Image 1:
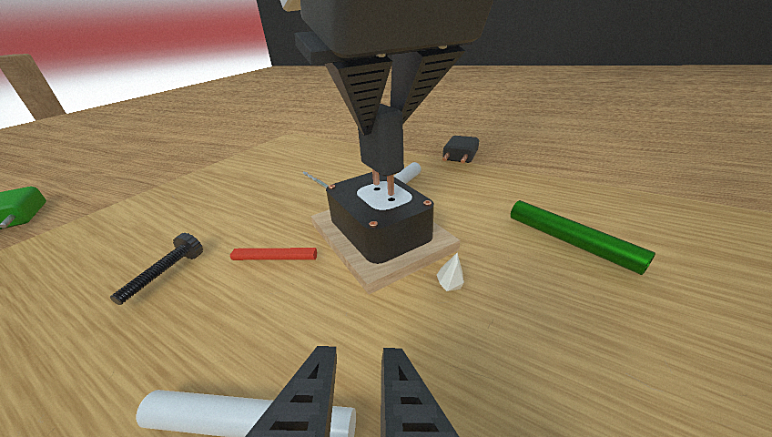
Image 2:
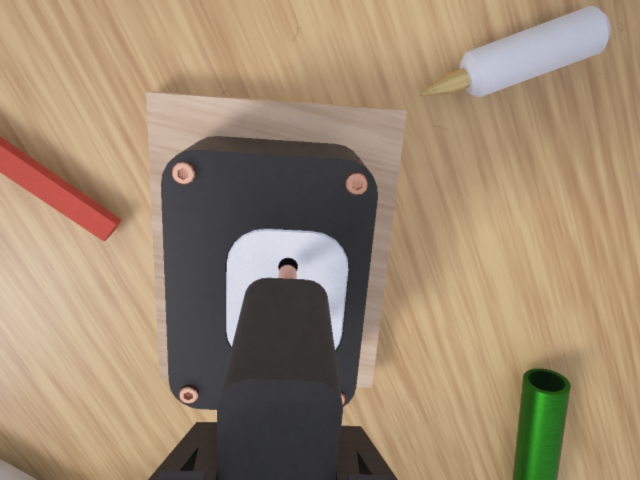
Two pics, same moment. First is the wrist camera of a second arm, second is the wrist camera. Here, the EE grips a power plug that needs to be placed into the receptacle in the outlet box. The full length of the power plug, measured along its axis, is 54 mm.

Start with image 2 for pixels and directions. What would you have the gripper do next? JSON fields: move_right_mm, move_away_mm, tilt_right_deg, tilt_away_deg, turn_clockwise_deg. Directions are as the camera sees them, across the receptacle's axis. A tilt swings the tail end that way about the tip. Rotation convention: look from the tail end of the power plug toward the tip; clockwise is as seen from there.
{"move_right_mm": 0.0, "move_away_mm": 0.0, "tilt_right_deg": 0, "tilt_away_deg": 0, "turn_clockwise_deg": 0}
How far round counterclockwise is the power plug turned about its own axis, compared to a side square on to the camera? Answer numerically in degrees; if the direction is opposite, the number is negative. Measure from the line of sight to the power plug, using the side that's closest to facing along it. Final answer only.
0
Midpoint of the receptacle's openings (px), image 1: [384, 194]
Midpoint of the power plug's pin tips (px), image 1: [383, 189]
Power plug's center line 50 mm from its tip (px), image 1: [378, 113]
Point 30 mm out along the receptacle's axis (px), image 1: [381, 152]
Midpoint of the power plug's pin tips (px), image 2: [285, 308]
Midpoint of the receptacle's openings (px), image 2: [286, 301]
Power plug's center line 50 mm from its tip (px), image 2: [277, 465]
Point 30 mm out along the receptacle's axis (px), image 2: [282, 370]
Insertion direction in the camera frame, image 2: [-0.04, -0.33, 0.94]
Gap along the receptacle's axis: 3.8 mm
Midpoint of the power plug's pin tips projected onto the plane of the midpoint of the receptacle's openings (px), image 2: [286, 301]
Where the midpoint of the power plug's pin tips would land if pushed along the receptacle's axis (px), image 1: [384, 194]
